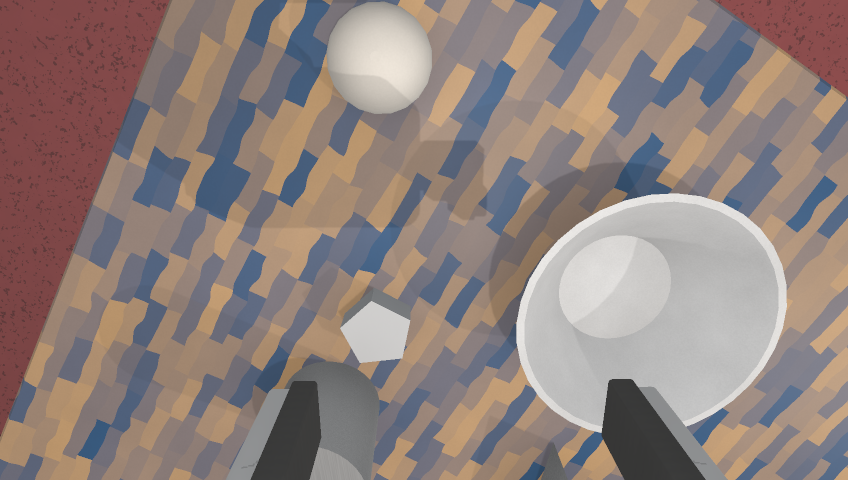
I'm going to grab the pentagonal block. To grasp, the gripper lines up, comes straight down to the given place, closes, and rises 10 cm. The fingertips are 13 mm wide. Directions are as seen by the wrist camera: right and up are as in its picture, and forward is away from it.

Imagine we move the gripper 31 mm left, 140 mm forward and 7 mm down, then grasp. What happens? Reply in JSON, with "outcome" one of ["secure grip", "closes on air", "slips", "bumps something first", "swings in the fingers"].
{"outcome": "secure grip"}

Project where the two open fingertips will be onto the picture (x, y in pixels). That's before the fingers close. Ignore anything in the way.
(318, 329) and (445, 329)

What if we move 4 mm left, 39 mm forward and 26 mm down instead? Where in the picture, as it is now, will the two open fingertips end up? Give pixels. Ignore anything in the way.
(334, 447) and (545, 446)

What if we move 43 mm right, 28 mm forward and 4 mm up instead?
(488, 361) and (715, 360)

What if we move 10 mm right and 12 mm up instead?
(361, 357) and (645, 355)
